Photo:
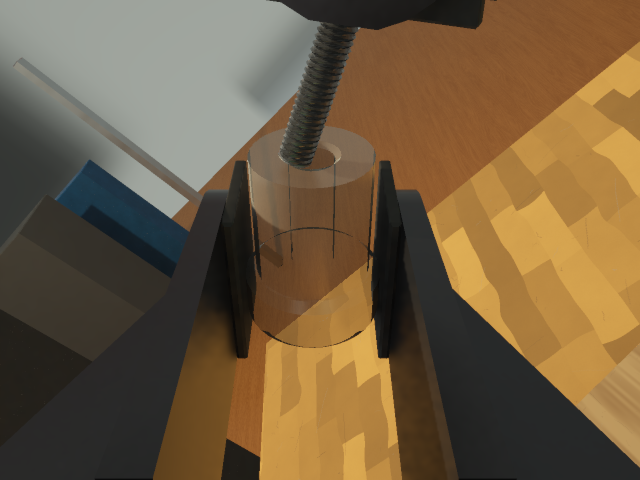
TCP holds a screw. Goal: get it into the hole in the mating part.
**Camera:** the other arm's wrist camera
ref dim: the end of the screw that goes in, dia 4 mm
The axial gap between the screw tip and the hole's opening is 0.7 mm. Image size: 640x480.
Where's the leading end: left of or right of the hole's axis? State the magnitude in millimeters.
2 mm left

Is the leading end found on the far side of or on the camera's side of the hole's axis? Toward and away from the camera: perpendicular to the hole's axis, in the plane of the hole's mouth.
Camera's side

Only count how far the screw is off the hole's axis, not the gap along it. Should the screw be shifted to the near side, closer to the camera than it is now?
No

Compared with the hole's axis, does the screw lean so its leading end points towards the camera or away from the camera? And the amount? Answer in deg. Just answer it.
1.1° towards

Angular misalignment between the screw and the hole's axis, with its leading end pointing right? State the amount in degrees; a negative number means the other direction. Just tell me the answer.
-17.8

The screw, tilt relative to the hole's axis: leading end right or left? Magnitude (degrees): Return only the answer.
17.8° left

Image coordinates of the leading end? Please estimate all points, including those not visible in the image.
(294, 159)

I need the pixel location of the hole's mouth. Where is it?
(311, 154)

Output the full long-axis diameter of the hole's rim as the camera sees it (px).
48

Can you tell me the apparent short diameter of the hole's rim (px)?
24

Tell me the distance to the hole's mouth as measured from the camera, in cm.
7.0 cm

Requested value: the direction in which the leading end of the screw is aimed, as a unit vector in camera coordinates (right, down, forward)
[-0.30, 0.78, 0.55]

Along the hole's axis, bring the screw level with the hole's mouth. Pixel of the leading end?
(294, 164)

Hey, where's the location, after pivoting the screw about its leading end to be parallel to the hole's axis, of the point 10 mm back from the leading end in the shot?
(292, 72)

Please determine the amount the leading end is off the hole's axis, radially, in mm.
3
